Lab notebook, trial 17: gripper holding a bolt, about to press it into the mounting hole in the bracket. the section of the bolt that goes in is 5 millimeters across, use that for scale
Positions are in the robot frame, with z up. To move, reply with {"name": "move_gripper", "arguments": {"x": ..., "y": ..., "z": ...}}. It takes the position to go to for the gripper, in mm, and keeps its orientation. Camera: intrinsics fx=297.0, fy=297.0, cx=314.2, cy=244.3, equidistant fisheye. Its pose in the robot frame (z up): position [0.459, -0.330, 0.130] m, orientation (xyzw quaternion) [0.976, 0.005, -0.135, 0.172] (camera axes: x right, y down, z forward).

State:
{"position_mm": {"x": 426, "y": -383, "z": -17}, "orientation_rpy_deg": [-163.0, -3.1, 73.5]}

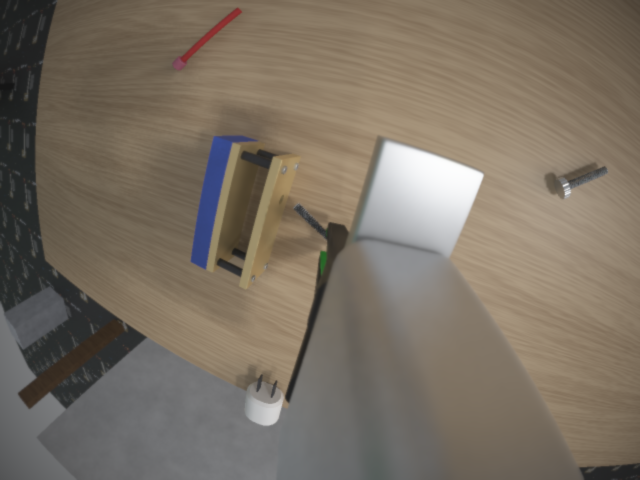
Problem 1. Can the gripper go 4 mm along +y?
{"name": "move_gripper", "arguments": {"x": 426, "y": -379, "z": -17}}
